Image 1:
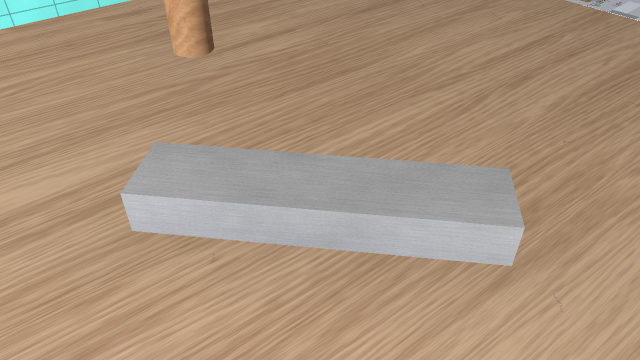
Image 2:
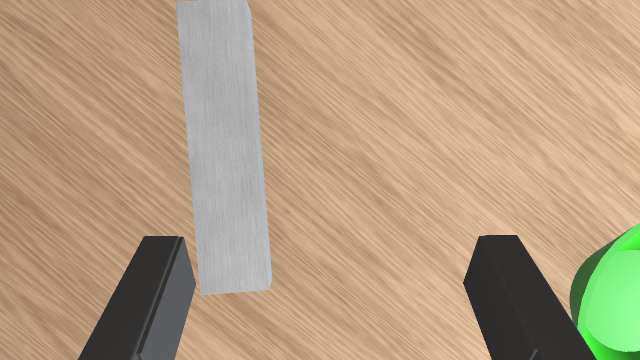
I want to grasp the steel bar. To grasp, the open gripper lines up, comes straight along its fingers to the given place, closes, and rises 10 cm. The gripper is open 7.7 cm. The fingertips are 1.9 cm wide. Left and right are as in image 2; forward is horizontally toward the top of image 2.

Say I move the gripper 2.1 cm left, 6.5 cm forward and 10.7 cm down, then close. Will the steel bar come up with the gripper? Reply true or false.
false

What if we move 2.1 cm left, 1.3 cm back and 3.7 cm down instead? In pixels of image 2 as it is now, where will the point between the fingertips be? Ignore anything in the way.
(268, 274)
